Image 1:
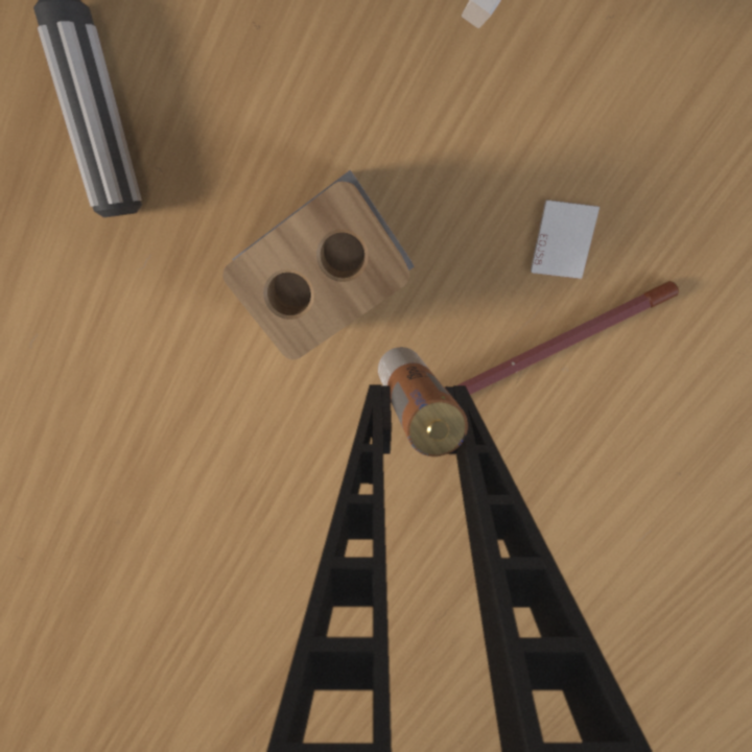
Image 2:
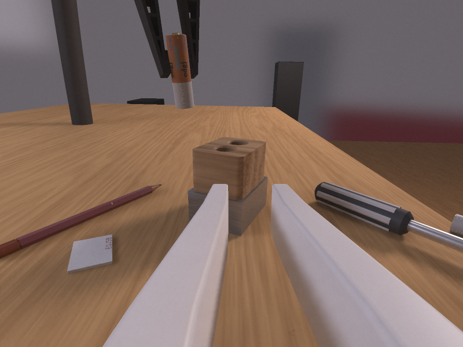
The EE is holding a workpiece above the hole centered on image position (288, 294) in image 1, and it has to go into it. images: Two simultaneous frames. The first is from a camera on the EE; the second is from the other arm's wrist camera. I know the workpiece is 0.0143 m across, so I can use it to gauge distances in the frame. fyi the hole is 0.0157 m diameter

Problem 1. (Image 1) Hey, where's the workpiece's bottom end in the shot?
(400, 368)

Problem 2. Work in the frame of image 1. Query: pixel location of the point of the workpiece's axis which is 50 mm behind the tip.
(437, 429)

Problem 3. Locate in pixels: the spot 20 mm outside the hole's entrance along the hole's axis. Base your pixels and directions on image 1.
(279, 306)

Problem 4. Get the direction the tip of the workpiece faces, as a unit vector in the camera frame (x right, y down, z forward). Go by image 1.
[-0.13, -0.29, 0.95]

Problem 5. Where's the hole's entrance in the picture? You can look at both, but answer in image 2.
(238, 142)

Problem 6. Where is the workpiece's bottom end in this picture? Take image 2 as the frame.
(185, 107)

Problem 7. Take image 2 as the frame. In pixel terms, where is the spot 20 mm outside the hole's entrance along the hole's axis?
(238, 118)

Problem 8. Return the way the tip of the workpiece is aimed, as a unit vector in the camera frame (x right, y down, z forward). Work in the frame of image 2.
[0.05, 0.90, 0.43]

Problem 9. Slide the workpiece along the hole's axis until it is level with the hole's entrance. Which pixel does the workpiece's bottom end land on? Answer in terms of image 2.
(186, 142)

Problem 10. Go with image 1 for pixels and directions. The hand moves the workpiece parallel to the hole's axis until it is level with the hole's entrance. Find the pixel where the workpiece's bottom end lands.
(395, 343)

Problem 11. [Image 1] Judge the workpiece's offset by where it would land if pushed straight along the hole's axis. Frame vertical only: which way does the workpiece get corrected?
Toward the top

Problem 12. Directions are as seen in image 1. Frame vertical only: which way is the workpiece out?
Toward the bottom

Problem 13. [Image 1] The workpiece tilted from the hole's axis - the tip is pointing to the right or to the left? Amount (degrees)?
Left, 7°

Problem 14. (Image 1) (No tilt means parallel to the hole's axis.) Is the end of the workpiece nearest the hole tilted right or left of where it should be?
left

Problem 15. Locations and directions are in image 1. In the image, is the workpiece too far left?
No

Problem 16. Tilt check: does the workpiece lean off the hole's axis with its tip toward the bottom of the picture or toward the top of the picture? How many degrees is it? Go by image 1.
Down, 3°

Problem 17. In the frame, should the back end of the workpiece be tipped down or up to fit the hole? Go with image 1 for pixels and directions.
down

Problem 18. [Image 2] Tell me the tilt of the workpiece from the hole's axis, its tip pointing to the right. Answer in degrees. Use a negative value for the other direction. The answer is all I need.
+5

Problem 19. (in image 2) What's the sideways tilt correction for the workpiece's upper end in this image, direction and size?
Right, 5°
